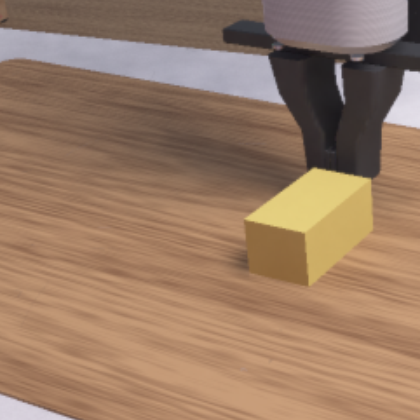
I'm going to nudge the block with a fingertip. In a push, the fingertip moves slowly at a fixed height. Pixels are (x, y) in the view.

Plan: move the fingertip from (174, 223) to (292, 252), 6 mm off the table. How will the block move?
It slides, and turns counterclockwise by about 45° (seen from above).
